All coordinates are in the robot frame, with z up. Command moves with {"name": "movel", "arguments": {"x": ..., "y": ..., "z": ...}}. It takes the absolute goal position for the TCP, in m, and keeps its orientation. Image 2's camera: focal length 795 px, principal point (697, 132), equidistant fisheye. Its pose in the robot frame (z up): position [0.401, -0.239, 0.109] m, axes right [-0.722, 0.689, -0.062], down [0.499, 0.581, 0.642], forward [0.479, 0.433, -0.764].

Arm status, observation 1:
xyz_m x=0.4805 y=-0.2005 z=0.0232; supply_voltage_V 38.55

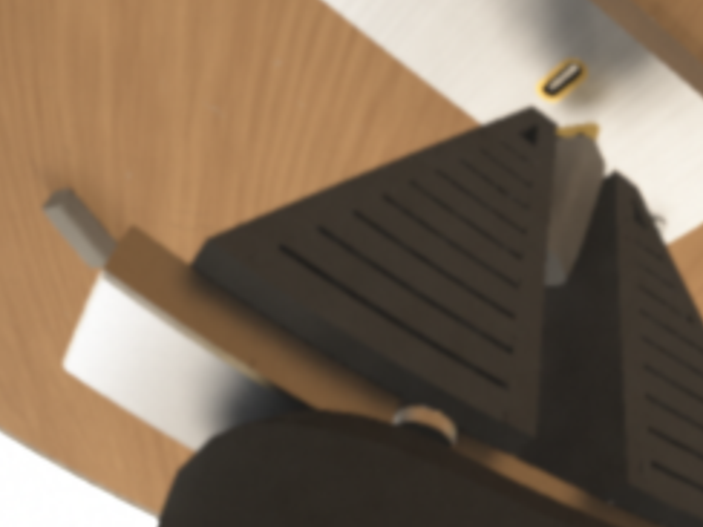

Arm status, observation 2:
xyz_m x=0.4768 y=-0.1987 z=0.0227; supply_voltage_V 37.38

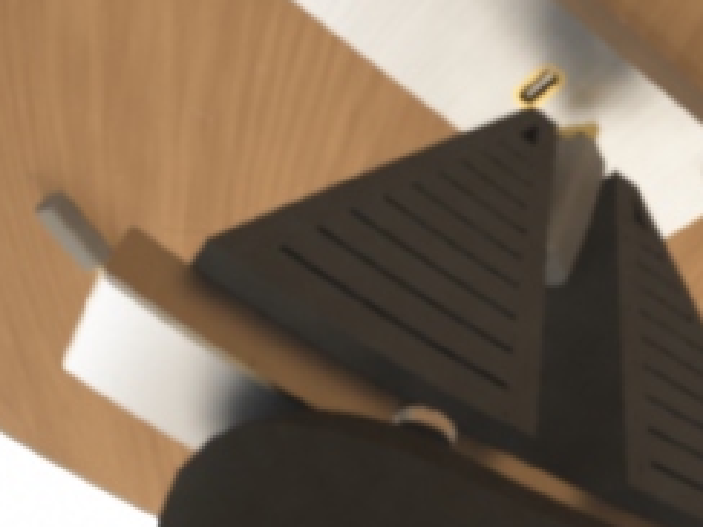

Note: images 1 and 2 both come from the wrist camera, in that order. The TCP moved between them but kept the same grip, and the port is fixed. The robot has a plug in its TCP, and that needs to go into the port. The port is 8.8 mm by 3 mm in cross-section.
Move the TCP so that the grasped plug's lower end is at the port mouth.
{"name": "movel", "arguments": {"x": 0.4768, "y": -0.2079, "z": 0.0204}}
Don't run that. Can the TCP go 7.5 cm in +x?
{"name": "movel", "arguments": {"x": 0.5518, "y": -0.1987, "z": 0.0227}}
